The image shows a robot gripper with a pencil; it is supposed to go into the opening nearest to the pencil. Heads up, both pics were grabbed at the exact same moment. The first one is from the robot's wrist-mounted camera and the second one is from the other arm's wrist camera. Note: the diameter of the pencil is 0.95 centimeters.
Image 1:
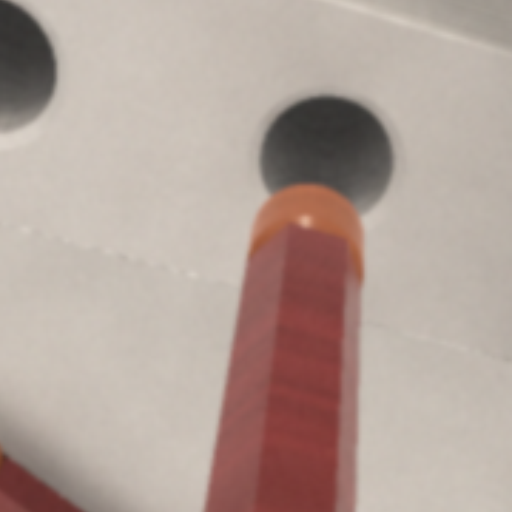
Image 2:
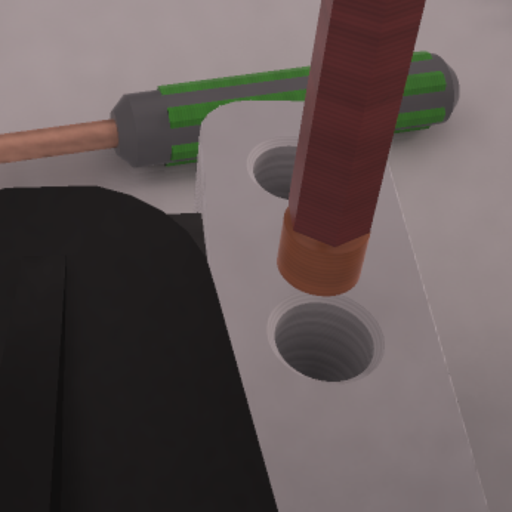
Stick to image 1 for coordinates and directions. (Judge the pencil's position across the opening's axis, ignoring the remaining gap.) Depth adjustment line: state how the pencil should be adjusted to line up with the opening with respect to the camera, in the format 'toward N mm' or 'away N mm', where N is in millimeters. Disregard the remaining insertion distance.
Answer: toward 2.0 mm
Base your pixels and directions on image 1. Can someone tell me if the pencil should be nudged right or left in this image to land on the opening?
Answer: It should be nudged right.
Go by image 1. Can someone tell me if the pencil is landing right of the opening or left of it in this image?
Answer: It's landing left of it.
